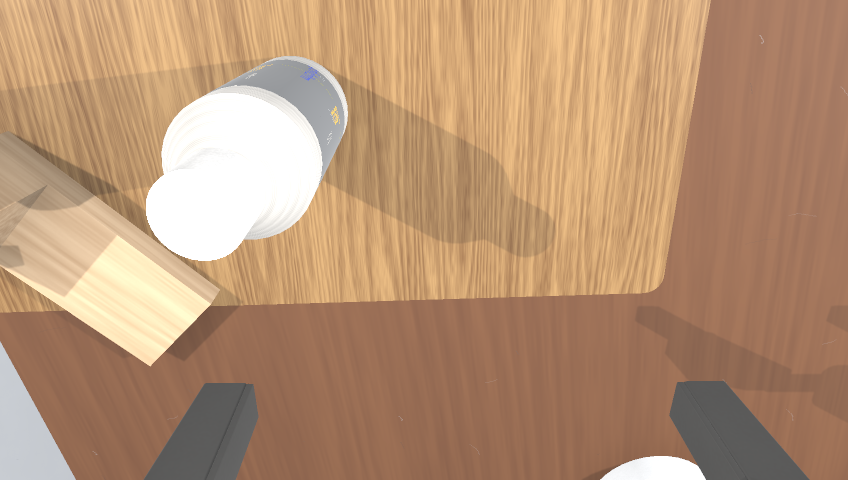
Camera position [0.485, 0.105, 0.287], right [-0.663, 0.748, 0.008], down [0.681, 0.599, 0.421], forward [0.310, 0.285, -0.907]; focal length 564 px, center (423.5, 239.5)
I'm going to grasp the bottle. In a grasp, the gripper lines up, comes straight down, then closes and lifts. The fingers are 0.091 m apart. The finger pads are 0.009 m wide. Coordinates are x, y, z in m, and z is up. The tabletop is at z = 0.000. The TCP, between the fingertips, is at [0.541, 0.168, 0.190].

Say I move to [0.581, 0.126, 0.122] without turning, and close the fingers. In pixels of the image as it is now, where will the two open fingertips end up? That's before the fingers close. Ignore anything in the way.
[135, 265] and [412, 264]

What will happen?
The fingers miss it, and close on air.

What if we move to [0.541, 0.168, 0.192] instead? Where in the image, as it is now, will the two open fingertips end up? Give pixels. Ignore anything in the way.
[253, 406] and [676, 405]

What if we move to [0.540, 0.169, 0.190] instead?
[264, 397] and [680, 395]

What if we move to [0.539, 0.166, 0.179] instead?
[265, 357] and [653, 355]

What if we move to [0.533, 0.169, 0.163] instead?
[305, 309] and [657, 308]

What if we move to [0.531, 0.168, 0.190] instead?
[283, 370] and [710, 369]

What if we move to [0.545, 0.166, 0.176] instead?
[257, 365] and [633, 364]
